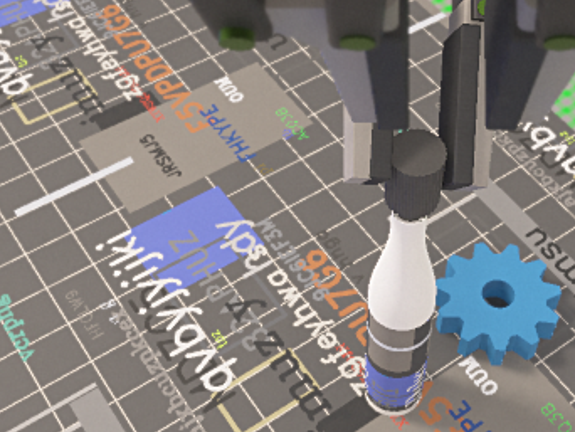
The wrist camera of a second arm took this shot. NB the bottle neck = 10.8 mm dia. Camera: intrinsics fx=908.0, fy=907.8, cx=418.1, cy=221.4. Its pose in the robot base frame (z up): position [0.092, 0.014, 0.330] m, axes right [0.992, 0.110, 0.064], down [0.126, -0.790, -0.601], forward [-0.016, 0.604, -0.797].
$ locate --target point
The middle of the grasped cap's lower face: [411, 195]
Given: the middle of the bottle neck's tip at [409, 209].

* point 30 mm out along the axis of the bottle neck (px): [416, 141]
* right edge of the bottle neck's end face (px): [427, 211]
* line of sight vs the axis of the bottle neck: 38°

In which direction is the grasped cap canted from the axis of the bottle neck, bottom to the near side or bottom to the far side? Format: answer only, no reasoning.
far side

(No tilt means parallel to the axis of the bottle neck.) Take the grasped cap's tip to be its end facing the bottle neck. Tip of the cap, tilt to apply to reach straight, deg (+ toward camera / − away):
4°

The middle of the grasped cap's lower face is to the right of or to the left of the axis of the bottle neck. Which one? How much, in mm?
right, 0.2 mm
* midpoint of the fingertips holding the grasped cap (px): [413, 184]

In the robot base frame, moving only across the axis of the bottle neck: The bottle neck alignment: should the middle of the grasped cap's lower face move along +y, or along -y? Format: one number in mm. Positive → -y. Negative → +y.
+0.2
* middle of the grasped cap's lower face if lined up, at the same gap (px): [411, 196]

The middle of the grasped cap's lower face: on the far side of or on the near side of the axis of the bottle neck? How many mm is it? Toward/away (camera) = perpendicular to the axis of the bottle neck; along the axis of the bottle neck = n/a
far side, 0.2 mm
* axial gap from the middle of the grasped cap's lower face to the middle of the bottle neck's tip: 6.4 mm
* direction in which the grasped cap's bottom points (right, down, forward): [-0.07, 0.54, 0.84]
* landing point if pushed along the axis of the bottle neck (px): [410, 209]
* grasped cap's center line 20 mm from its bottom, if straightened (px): [416, 150]

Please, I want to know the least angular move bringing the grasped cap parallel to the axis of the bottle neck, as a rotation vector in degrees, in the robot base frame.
[-4, -1, 0]
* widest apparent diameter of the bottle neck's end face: 36 px
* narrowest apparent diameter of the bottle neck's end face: 28 px

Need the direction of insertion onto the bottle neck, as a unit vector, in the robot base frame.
[0.00, 0.00, -1.00]

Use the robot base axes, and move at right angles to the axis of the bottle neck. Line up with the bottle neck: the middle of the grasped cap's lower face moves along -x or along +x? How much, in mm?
-x, 0.2 mm
